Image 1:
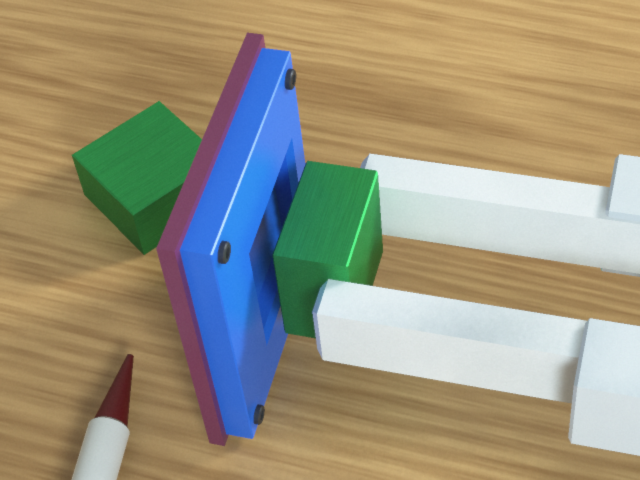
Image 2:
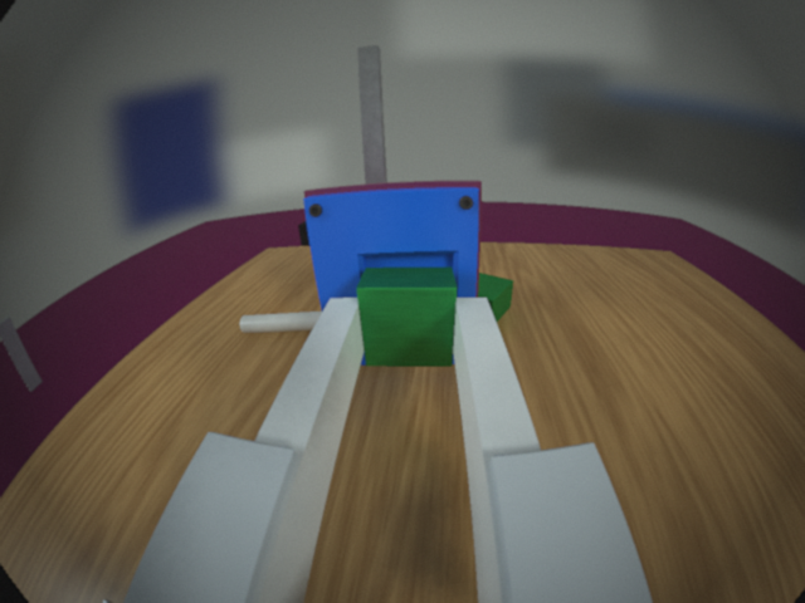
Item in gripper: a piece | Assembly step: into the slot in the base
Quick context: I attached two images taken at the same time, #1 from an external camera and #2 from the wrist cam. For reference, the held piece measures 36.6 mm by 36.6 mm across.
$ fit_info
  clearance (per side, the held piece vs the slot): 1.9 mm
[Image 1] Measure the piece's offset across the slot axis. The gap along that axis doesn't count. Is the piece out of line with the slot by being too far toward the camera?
No
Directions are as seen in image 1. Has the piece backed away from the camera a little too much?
Yes
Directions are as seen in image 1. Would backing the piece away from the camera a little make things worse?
Yes
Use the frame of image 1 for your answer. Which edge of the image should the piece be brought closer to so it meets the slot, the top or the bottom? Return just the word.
top
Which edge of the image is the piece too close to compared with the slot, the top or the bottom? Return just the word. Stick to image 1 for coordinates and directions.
bottom
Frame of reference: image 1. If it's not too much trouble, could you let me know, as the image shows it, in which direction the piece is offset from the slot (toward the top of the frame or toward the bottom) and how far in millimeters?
Toward the bottom of the frame, 1 mm
